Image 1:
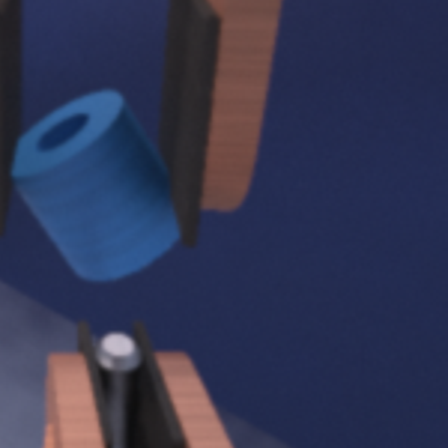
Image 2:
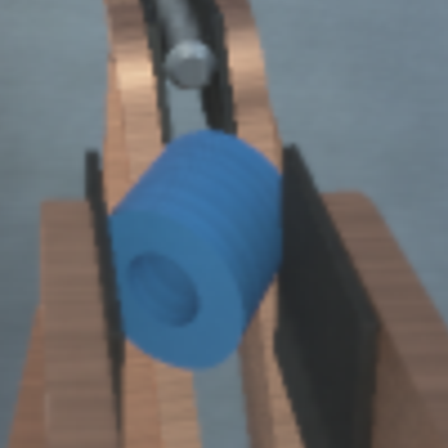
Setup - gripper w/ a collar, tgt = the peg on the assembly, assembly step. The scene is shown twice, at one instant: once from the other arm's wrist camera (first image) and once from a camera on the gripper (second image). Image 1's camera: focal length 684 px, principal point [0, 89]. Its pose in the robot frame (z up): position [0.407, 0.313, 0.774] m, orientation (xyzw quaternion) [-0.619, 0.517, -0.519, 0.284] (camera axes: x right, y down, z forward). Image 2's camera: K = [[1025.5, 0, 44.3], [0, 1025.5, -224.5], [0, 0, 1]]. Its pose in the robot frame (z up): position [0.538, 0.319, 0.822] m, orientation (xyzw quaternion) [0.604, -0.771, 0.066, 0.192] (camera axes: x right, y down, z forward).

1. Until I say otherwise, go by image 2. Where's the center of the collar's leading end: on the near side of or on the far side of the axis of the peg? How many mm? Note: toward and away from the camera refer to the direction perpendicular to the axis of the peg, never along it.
Far side, 3.4 mm
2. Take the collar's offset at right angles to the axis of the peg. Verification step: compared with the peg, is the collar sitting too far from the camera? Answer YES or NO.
YES
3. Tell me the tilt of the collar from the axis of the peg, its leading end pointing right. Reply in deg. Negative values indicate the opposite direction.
31.2
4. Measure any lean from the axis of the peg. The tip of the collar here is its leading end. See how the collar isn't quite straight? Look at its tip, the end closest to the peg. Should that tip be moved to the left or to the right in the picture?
Left
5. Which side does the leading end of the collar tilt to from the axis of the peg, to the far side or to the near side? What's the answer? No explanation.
Far side
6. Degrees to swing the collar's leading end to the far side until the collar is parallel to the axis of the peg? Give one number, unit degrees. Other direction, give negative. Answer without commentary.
-11.5
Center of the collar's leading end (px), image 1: [129, 234]
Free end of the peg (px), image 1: [118, 344]
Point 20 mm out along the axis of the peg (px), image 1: [127, 207]
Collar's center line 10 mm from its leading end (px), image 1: [83, 165]
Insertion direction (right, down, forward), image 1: [0.01, 0.93, 0.36]
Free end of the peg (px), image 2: [192, 71]
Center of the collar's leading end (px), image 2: [225, 199]
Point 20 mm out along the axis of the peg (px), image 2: [227, 177]
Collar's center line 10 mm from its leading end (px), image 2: [183, 259]
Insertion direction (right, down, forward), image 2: [-0.03, -0.23, 0.97]
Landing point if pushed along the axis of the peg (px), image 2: [193, 98]
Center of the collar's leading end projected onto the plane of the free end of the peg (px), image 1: [120, 365]
